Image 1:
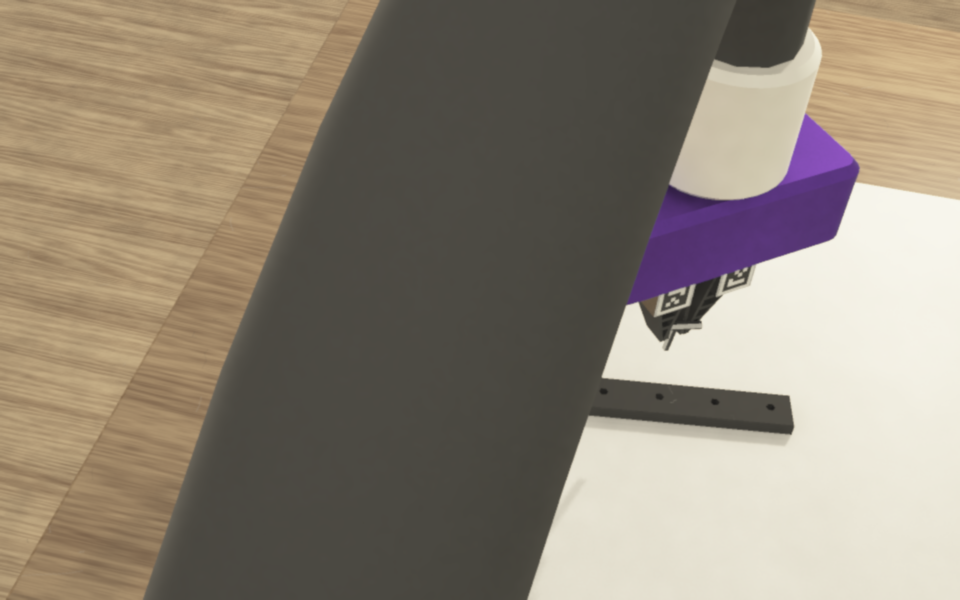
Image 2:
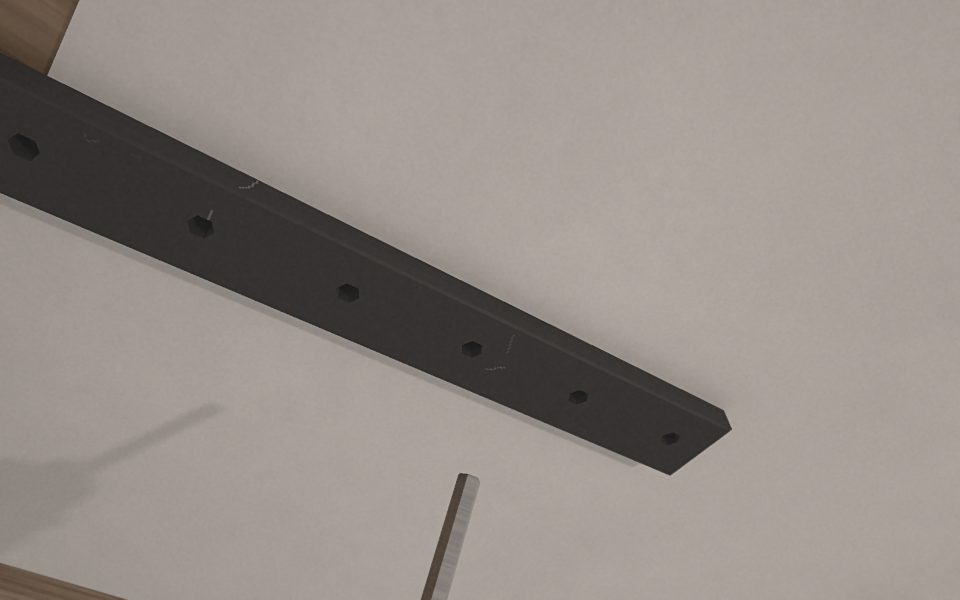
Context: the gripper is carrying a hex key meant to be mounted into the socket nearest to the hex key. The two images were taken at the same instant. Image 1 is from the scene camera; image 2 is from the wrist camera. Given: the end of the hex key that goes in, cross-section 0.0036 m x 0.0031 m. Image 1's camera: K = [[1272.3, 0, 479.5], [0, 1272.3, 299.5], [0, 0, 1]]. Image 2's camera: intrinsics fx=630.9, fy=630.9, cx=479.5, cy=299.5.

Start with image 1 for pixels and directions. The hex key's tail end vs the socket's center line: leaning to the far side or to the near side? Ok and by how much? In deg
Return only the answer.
28° to the near side
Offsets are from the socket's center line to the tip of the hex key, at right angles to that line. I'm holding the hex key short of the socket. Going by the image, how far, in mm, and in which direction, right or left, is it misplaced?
2.4 mm, left
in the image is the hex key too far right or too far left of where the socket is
too far left
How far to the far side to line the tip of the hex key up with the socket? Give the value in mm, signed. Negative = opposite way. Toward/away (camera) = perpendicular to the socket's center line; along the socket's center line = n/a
-1.2
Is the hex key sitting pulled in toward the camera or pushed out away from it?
Pushed out away from the camera, 1.2 mm.
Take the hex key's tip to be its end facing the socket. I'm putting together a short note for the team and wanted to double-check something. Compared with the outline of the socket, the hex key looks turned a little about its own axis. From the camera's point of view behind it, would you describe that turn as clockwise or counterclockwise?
Counterclockwise
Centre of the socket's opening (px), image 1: (659, 396)
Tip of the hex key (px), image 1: (665, 347)
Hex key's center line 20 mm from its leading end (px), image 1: (671, 334)
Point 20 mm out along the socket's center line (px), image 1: (666, 366)
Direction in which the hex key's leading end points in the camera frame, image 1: [0.02, 0.32, 0.95]
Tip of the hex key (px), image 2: (469, 476)
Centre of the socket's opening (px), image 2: (471, 349)
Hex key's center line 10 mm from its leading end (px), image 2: (449, 546)
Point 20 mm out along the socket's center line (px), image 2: (474, 434)
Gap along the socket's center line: 29.9 mm
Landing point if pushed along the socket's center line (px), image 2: (467, 339)
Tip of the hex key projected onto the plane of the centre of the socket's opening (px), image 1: (654, 393)
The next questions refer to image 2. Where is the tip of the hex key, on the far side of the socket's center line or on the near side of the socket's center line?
Near side
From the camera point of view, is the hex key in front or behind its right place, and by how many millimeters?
In front, 2.6 mm
